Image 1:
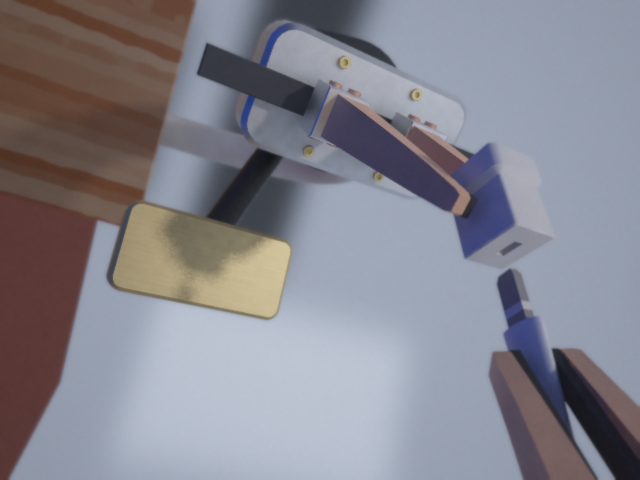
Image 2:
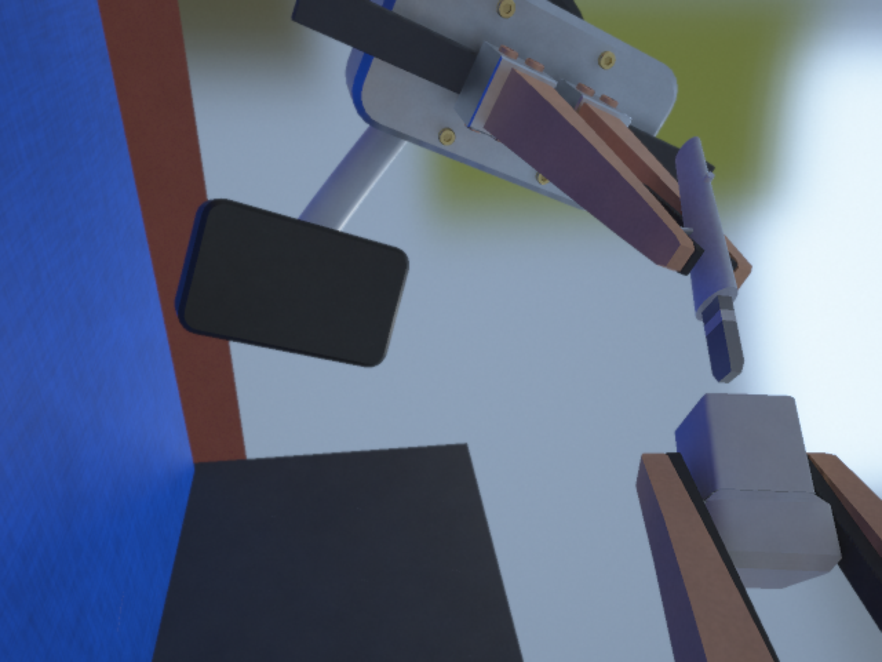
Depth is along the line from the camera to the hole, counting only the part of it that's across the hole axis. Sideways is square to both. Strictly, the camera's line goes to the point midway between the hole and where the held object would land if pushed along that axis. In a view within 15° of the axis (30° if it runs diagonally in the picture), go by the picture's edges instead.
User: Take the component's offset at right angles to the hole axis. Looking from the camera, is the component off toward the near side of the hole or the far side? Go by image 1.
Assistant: Far side
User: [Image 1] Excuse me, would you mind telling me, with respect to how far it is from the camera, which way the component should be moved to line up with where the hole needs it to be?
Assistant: Nearer the camera
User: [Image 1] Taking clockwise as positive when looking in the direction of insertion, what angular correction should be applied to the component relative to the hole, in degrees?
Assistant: 8°
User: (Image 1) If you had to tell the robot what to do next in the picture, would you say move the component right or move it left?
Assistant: I'd say move it right.
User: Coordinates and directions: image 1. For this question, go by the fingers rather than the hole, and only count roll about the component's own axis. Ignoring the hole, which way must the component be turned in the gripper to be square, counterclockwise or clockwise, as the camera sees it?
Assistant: It must be turned counterclockwise in the gripper.
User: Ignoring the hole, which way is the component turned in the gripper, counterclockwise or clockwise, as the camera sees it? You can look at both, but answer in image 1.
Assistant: It's turned clockwise in the gripper.
